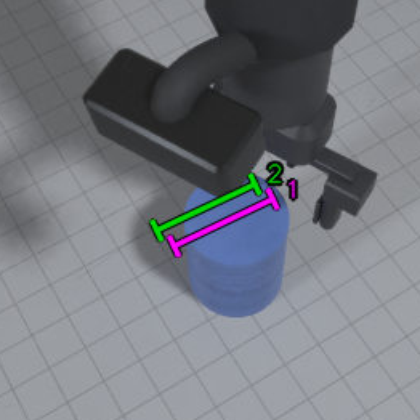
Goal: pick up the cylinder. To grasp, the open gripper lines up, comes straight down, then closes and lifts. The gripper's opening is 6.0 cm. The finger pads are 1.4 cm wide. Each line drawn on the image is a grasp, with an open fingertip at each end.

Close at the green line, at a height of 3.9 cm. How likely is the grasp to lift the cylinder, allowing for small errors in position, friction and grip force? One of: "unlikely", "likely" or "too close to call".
unlikely
